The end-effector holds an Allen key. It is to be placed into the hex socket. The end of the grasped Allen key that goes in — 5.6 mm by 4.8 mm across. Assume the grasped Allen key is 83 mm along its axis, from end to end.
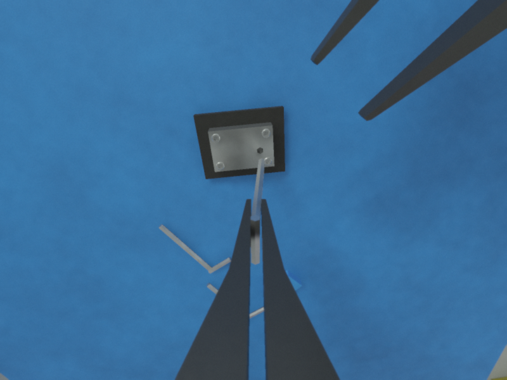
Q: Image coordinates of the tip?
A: [261, 161]
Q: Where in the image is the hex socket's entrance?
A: [260, 150]
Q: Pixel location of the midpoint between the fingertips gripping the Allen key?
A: [256, 203]
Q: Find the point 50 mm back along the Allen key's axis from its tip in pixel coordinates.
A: [258, 192]
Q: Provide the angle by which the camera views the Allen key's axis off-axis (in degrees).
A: 23°
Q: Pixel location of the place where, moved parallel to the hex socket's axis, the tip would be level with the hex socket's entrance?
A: [260, 157]
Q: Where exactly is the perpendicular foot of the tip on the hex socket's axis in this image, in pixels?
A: [261, 154]
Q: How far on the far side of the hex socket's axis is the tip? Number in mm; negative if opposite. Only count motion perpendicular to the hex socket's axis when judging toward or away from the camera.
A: 5.6
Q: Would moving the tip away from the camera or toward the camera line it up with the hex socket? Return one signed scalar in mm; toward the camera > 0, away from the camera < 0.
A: 5.6
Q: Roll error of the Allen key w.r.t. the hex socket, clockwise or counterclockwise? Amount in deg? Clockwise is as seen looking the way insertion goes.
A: Unclear from this view: probably between 33° clockwise and 4° counterclockwise. A closer look or another angle would help.
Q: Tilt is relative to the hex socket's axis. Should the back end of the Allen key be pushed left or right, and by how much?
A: Right, 8°
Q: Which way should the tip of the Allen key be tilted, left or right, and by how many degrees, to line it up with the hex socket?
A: Left, 8 degrees
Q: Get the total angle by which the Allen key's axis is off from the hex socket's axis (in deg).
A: 8°
